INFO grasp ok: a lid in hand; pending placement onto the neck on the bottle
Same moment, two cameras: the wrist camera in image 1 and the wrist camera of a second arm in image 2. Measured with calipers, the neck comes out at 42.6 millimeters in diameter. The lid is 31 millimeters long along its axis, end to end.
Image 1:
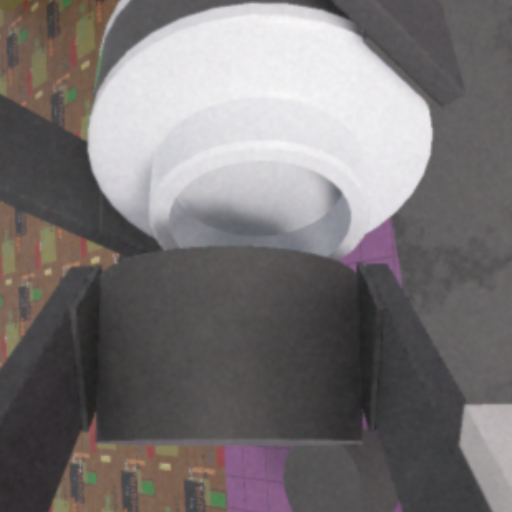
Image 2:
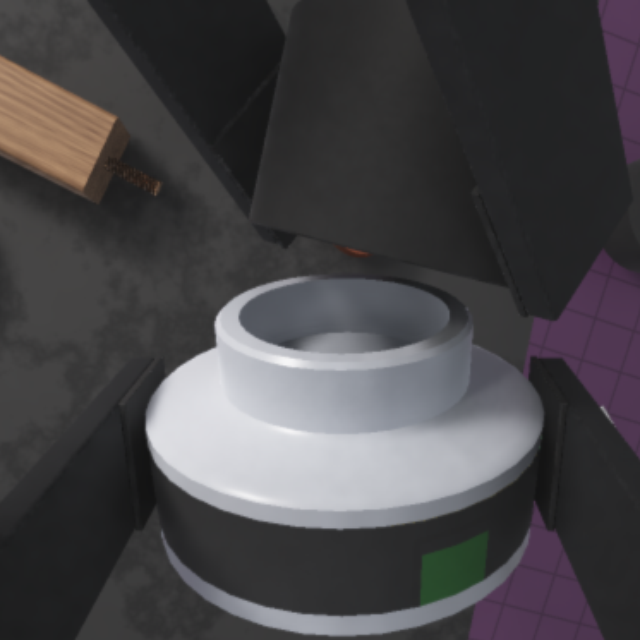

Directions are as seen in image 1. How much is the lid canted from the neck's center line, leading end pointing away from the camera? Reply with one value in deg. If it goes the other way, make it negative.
-20
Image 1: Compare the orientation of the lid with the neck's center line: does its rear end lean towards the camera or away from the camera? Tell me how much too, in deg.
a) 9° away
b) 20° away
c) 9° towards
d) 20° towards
b
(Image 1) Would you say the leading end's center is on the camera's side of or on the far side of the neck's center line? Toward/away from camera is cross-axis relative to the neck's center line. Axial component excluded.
far side
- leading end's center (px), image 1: (229, 282)
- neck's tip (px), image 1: (259, 224)
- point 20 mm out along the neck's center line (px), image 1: (261, 312)
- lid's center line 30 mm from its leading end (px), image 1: (229, 438)
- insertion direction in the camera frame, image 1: [0.01, -0.86, 0.51]
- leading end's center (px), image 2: (399, 259)
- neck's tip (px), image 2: (344, 311)
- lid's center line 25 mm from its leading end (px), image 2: (439, 99)
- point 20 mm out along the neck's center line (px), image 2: (342, 188)
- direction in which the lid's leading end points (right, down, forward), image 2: [-0.24, 0.95, 0.21]
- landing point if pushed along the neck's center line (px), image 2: (398, 309)
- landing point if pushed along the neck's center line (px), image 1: (229, 246)
